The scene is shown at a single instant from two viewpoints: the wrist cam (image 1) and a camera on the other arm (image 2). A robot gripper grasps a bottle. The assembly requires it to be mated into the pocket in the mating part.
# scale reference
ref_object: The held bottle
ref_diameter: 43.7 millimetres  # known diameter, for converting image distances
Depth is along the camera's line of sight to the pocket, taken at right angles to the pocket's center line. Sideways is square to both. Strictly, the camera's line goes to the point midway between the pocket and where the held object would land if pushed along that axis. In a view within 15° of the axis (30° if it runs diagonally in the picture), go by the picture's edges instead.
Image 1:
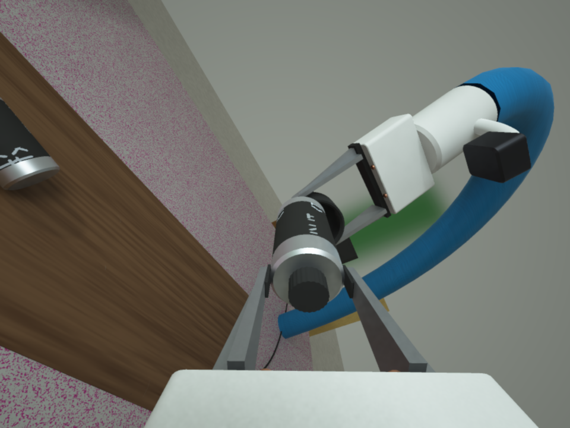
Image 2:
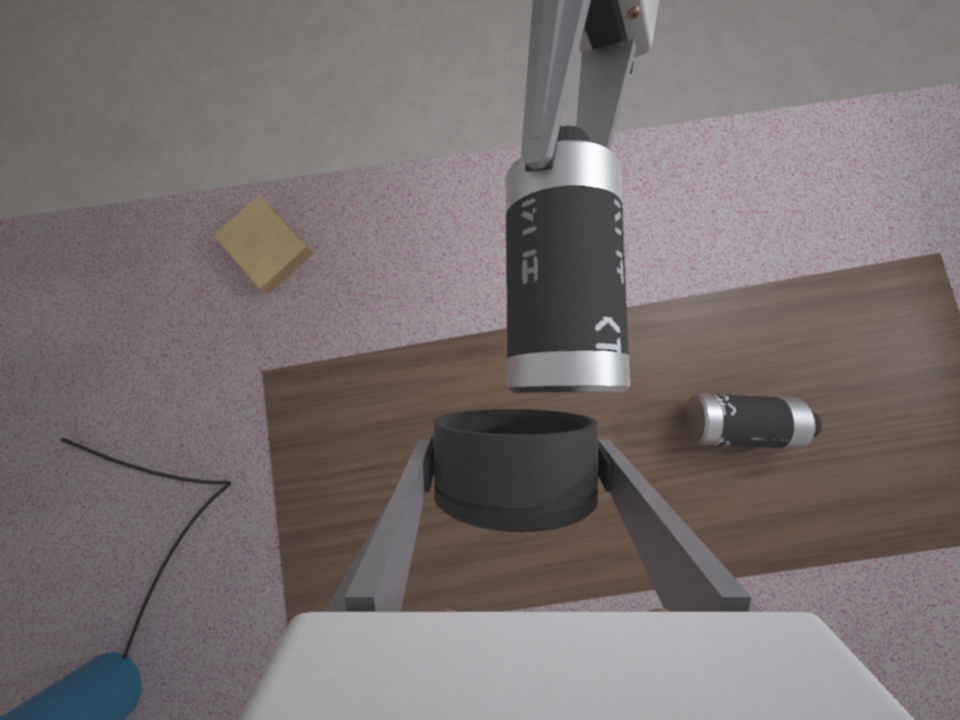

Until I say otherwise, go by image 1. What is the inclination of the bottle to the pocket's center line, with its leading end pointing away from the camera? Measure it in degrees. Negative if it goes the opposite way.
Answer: -1
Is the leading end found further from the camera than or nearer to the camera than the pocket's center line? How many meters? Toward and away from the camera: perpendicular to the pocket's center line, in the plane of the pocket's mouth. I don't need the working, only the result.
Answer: nearer, 0.0189 m
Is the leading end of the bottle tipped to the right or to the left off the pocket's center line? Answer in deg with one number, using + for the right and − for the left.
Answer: +6
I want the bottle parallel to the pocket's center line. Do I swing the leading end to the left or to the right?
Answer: left
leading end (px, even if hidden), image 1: [301, 218]
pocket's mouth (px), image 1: [315, 227]
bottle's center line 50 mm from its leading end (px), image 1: [304, 248]
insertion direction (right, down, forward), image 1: [-0.08, -0.36, 0.93]
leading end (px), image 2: [566, 392]
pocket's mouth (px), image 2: [514, 419]
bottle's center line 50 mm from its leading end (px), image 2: [563, 260]
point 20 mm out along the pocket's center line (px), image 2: [514, 362]
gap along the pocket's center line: 0.0087 m
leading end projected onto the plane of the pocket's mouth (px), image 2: [567, 416]
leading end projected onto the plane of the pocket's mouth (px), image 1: [299, 214]
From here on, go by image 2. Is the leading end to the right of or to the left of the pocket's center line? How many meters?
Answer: right, 0.0187 m
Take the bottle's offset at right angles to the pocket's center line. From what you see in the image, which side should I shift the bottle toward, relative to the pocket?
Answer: The left
